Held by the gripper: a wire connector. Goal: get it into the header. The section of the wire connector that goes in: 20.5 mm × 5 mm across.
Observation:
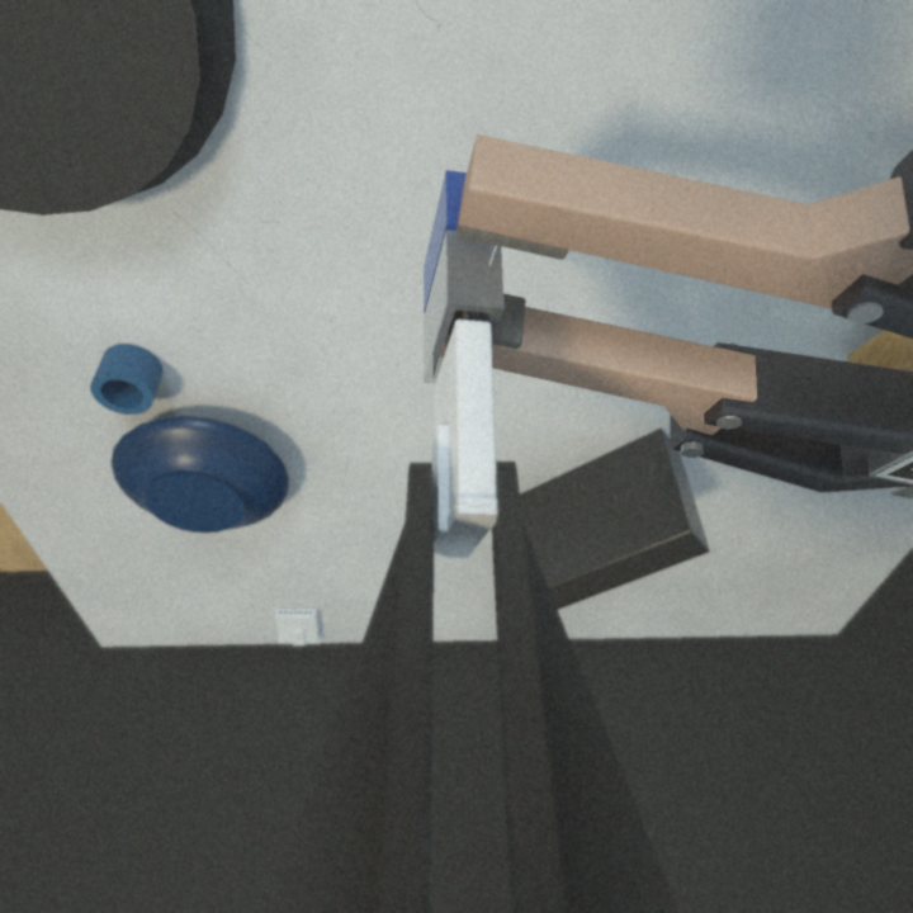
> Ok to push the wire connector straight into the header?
Yes. It's lined up and straight, so slide it straight in.
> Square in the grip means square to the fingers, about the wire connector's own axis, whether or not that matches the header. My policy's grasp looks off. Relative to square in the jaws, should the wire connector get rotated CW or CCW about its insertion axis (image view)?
CCW
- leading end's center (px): [460, 356]
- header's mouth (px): [460, 348]
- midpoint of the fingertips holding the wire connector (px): [462, 478]
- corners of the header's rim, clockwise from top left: [455, 309], [492, 313], [464, 381], [432, 379]
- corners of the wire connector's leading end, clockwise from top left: [456, 318], [491, 321], [463, 388], [433, 385]
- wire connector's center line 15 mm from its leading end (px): [461, 447]
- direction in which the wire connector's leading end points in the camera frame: [-0.02, -0.93, 0.38]
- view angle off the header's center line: 59.7°
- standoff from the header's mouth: 0.13 cm
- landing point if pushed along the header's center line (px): [460, 348]
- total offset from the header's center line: 0.00 cm
